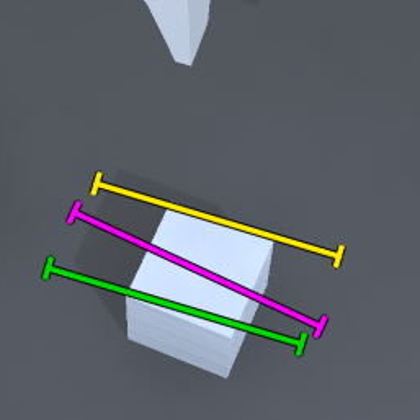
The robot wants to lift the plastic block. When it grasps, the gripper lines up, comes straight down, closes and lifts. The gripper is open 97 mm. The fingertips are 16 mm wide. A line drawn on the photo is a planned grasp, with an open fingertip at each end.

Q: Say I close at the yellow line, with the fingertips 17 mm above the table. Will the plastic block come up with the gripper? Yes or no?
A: No
